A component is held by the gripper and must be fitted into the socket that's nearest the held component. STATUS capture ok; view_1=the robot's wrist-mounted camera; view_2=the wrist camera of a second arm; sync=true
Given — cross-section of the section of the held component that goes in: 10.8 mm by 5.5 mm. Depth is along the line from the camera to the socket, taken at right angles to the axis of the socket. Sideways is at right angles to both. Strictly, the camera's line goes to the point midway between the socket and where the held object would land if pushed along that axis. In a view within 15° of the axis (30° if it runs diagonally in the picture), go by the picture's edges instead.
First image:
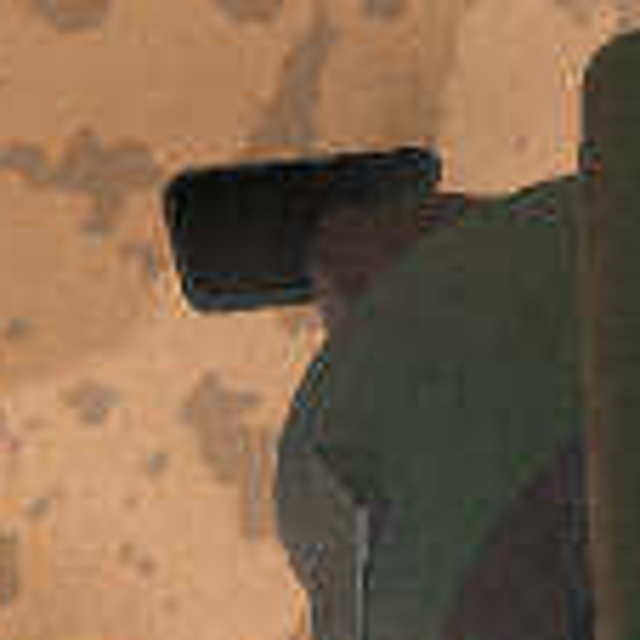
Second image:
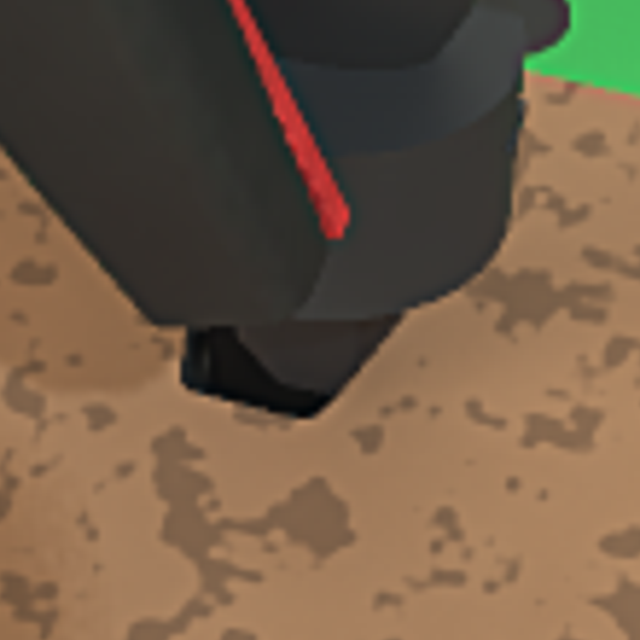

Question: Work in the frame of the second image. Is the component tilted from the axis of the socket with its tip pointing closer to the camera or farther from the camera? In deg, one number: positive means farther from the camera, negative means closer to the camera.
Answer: -1.5
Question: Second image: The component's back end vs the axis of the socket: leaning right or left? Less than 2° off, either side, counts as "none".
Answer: Right
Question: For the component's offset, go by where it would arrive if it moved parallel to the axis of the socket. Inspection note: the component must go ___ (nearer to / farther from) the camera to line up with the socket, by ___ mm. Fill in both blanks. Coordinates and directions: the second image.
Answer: Farther from, 1 mm
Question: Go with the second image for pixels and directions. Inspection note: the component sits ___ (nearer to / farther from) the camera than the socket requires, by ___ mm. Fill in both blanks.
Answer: Nearer to, 1 mm
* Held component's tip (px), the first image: (375, 230)
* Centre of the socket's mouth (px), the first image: (299, 232)
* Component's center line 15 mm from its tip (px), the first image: (549, 400)
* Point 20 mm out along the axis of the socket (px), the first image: (495, 503)
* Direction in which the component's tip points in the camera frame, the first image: [-0.39, -0.30, 0.87]
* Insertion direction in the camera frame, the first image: [-0.33, -0.36, 0.87]
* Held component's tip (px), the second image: (311, 373)
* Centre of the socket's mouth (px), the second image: (264, 365)
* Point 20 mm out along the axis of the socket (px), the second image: (231, 147)
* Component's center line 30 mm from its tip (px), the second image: (309, 12)
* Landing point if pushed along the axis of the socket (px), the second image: (311, 377)
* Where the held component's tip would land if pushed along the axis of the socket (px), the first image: (372, 226)
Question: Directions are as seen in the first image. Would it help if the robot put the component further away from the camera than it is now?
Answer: No
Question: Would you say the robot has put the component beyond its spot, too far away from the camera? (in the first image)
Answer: Yes
